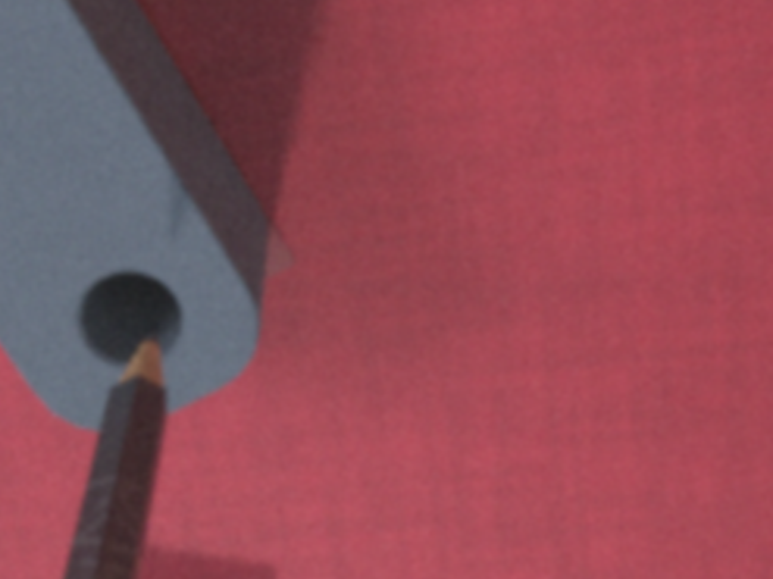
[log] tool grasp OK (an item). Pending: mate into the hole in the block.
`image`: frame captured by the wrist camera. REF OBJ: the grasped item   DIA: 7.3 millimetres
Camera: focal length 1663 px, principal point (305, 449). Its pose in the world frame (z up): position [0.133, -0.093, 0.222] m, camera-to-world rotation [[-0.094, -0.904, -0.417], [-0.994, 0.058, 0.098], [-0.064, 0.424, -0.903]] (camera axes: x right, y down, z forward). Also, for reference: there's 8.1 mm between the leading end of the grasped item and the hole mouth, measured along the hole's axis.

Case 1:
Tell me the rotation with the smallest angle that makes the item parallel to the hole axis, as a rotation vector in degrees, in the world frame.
[0, 0, 0]
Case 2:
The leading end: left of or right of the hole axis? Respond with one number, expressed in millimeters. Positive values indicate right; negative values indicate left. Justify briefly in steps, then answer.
Leading end at (153, 333), hole at (131, 320)
Gap along the axis ≈ 8.1 mm
Pushed straight in, it lands at (160, 304)
Its miss has a component of 24.2 px right
Scale that way ≈ 8.12 px/mm
Offset = 24.2 / 8.12 = 3.0 mm
Final answer: 3.0
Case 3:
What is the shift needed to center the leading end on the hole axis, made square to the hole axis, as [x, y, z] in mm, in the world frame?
[-1.7, 3.8, 0.0]
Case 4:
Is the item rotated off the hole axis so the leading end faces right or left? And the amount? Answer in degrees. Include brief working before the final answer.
Leading end at (153, 333)
30 mm back along its center line: (126, 461)
If it were straight, that would be at (126, 461)
The difference has a component of 0.4 px right
At about 9.69 px/mm, that's 0.4 / 9.69 = 0.0 mm
Its rear end leans asin(0.0 / 30) = 0° that way
Final answer: 0°
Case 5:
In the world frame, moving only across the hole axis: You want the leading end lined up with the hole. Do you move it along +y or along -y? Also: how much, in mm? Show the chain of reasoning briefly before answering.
Move right ≈ -3.0 mm, along [-0.34, -0.94, -0.07]
Move farther from the camera ≈ 2.9 mm, along [-0.94, 0.34, -0.07]
y: -3.0 × -0.94 + 2.9 × 0.34 = 3.8 mm
Final answer: +y, 3.8 mm
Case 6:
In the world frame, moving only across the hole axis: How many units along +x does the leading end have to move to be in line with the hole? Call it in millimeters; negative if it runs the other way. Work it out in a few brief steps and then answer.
Move right ≈ -3.0 mm, along [-0.34, -0.94, -0.07]
Move farther from the camera ≈ 2.9 mm, along [-0.94, 0.34, -0.07]
x: -3.0 × -0.34 + 2.9 × -0.94 = -1.7 mm
Final answer: -1.7
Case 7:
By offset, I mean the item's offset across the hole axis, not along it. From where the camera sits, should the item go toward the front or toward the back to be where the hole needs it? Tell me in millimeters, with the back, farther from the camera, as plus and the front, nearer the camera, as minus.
+2.9 mm
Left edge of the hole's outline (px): (81, 308)
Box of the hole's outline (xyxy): [80, 273, 182, 365]
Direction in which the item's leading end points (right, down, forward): [0.02, -0.50, 0.86]
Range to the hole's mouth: 20.8 cm
